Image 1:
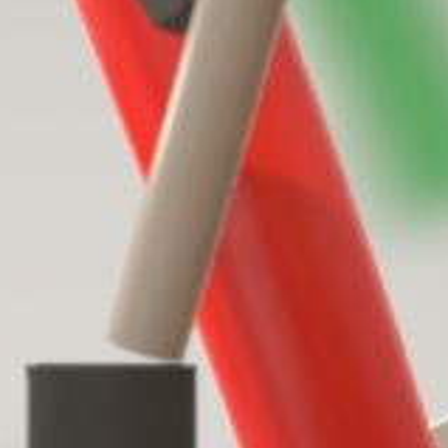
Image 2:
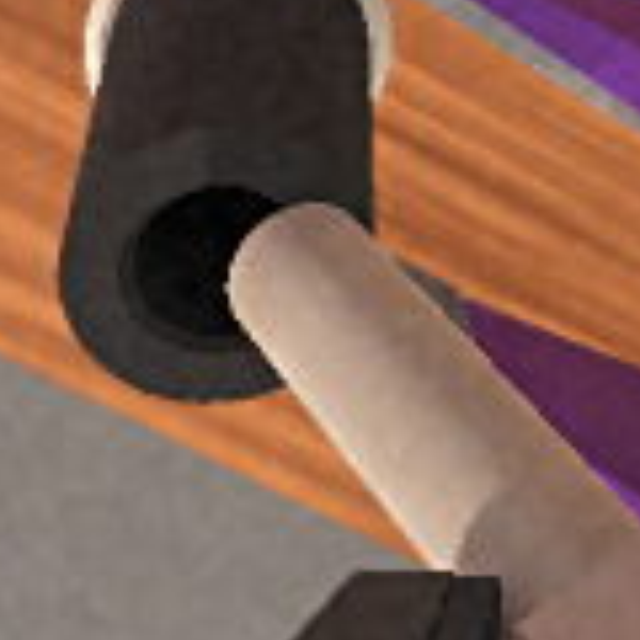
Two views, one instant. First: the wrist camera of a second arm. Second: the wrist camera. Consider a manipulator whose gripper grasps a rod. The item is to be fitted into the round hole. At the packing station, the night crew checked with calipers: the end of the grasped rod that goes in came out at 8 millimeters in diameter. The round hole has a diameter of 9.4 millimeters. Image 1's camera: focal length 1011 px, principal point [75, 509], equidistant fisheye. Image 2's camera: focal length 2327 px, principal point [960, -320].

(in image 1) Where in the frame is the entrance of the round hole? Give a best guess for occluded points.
[111, 364]
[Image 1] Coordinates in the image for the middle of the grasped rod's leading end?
[144, 347]
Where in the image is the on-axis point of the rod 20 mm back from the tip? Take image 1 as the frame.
[201, 147]
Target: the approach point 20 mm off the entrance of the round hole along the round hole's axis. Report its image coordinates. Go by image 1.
[110, 166]
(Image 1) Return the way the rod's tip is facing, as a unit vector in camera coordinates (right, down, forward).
[-0.25, 0.89, 0.38]
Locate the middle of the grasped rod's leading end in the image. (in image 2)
[299, 271]
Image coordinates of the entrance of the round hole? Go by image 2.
[219, 267]
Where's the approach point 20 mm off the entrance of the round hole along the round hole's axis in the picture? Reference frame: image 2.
[199, 473]
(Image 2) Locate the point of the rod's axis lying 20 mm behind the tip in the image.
[446, 441]
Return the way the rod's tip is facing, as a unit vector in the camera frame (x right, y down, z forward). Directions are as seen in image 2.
[-0.58, -0.22, 0.78]
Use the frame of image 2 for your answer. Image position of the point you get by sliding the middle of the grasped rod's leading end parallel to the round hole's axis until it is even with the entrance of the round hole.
[299, 257]
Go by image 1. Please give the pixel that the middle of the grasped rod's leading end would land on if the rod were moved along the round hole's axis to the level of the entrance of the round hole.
[144, 363]
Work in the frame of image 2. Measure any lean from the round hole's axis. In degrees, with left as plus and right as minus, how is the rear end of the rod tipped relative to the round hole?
-21°
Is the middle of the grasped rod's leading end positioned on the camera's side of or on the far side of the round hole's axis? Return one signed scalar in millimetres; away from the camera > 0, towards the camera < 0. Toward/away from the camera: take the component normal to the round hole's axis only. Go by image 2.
-0.6
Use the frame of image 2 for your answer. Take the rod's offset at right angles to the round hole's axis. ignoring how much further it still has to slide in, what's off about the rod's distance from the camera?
it's too close
